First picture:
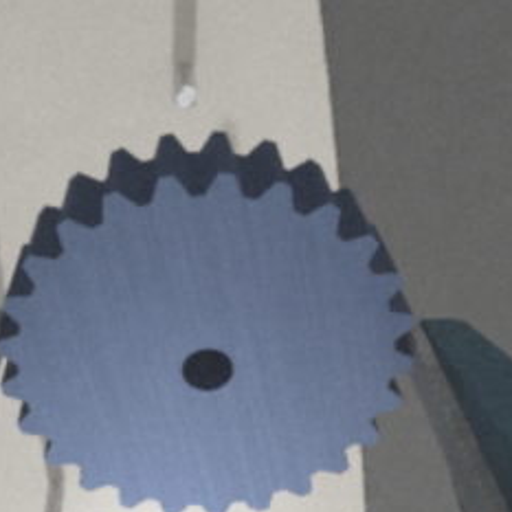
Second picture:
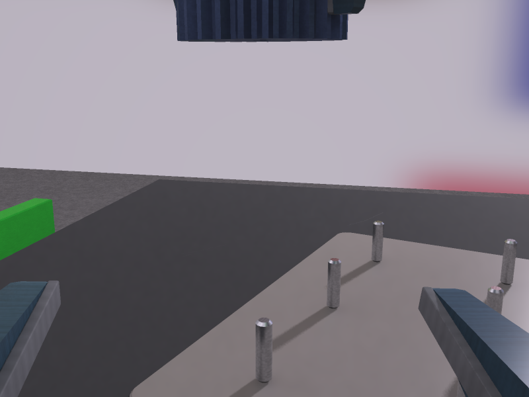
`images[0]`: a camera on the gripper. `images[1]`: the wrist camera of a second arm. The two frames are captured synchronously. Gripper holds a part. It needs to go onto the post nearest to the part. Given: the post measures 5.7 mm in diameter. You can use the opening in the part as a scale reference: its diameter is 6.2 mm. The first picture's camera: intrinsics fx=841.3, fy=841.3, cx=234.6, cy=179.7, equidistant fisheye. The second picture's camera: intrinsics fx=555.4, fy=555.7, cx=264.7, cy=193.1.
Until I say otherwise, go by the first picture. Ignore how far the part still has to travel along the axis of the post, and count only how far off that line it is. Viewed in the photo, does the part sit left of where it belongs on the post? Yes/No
No
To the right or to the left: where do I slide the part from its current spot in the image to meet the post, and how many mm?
To the left, 1 mm
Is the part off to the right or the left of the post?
It's off to the right.
